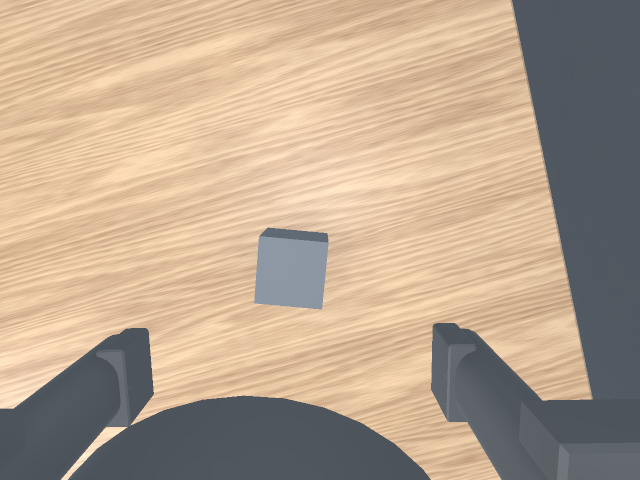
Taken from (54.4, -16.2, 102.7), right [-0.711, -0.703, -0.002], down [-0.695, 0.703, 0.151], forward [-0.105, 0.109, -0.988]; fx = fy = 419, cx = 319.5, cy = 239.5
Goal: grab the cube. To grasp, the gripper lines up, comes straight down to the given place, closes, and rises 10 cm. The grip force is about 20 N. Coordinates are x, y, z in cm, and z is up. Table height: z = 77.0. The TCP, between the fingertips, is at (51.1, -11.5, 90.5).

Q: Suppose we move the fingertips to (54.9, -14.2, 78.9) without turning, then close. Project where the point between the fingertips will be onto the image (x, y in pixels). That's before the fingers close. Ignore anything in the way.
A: (290, 195)

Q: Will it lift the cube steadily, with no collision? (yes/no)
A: no

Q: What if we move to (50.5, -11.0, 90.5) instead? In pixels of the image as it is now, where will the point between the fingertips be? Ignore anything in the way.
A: (292, 386)

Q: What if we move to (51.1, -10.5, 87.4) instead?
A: (278, 341)

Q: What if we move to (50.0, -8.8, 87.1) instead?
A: (270, 387)
